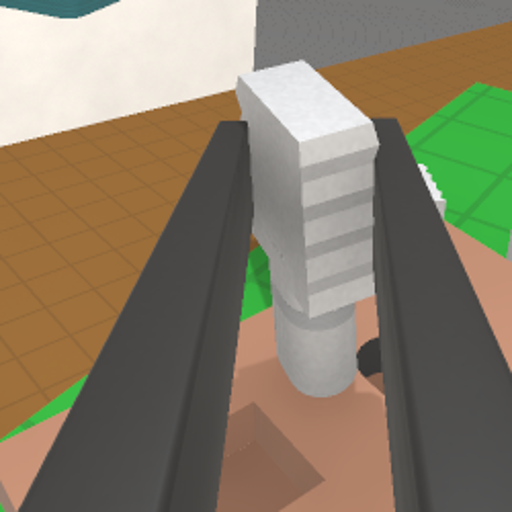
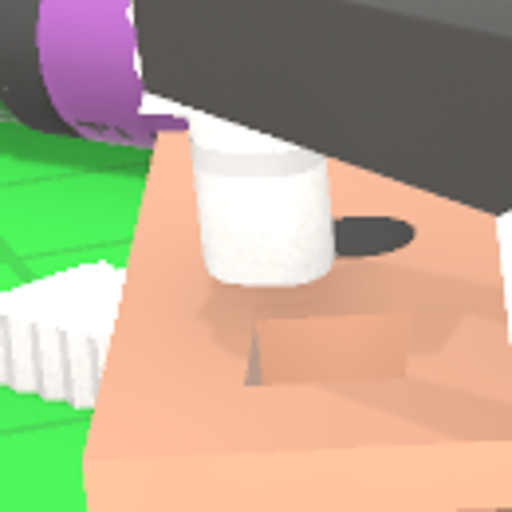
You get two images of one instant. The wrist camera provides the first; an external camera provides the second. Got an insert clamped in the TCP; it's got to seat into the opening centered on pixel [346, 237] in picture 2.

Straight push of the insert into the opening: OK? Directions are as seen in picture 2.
Not yet. Tilt the insert's back end 3° to the far side, pivoting on its tip. Roll it 13° counterclockwise, as seen from its back end. Shift the insert 7 mm right and 8 mm to the far side. Then guide it straight in.
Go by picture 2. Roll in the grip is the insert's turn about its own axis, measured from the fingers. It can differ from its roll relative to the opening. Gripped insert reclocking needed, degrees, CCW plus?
-25°
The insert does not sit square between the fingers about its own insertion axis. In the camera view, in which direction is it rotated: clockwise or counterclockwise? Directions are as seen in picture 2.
Counterclockwise
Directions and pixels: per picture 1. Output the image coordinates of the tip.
(316, 362)
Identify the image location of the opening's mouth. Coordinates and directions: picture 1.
(401, 368)
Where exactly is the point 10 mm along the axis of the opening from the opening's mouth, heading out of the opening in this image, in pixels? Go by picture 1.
(404, 305)
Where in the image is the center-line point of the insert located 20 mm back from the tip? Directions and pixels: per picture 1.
(309, 232)
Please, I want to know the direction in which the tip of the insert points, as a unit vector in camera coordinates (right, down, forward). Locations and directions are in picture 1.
[0.04, 0.90, 0.43]
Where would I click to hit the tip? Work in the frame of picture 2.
(270, 264)
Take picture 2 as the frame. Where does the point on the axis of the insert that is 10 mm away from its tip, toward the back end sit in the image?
(259, 162)
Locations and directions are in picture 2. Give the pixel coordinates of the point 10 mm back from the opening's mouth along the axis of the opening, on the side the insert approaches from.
(337, 134)
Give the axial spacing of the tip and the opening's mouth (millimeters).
1
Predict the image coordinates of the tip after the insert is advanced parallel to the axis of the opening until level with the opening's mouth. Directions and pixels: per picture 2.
(272, 279)
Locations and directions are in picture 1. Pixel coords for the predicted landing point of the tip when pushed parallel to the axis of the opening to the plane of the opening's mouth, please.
(316, 371)
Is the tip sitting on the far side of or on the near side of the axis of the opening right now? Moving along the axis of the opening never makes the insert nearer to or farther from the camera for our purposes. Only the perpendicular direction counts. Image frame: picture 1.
Near side
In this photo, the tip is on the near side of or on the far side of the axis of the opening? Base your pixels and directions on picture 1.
Near side
